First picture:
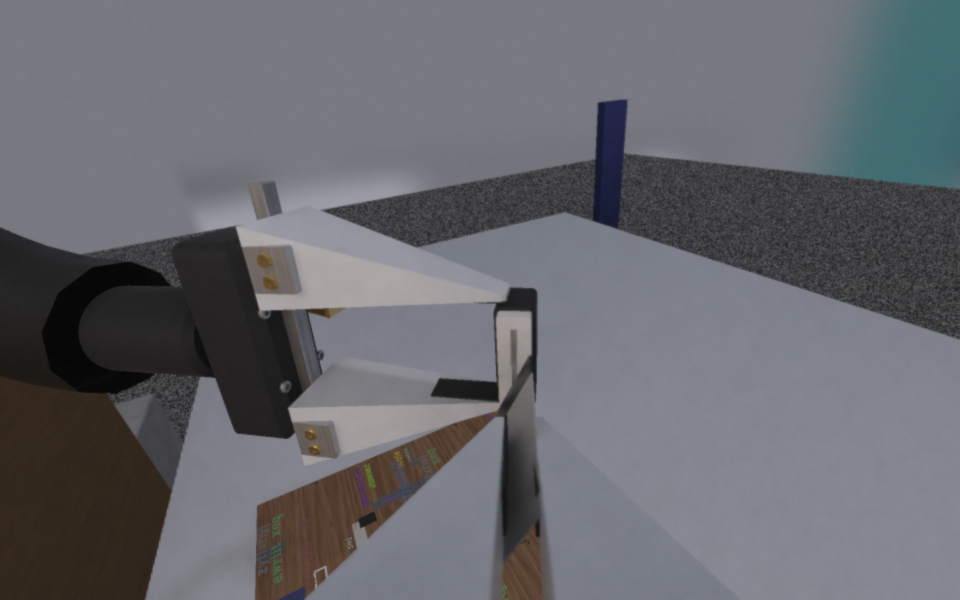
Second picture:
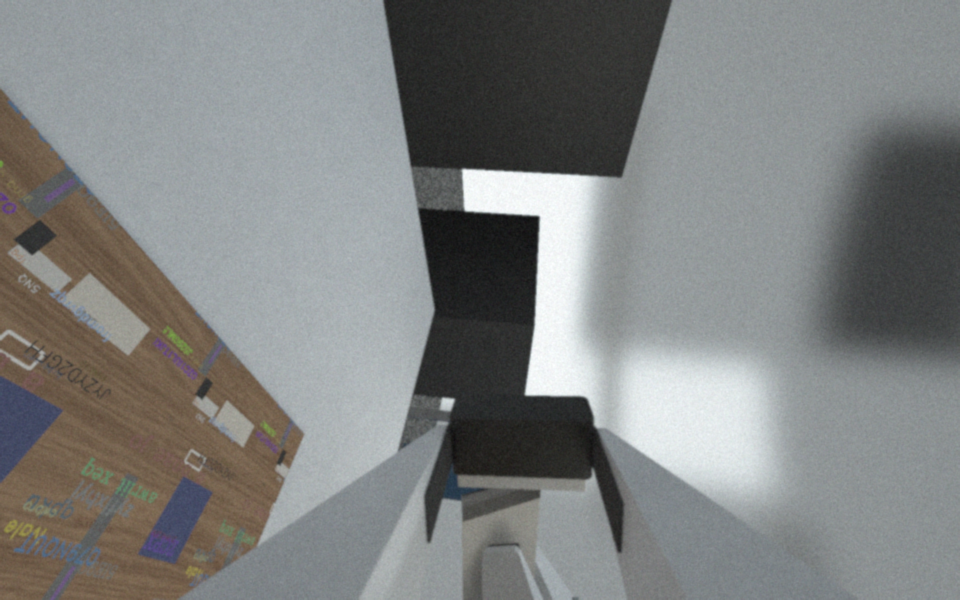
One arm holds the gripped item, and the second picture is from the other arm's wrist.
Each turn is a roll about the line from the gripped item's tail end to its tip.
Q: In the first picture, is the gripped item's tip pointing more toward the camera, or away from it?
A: away
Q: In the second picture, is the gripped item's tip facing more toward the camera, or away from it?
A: toward
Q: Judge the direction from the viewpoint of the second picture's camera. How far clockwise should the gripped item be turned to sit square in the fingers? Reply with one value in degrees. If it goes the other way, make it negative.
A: 26
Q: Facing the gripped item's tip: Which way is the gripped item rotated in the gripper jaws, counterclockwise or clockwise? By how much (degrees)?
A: counterclockwise, 26°
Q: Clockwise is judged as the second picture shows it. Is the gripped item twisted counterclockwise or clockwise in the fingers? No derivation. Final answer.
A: counterclockwise
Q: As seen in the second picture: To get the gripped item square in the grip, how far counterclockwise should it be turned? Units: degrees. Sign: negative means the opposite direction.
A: -26
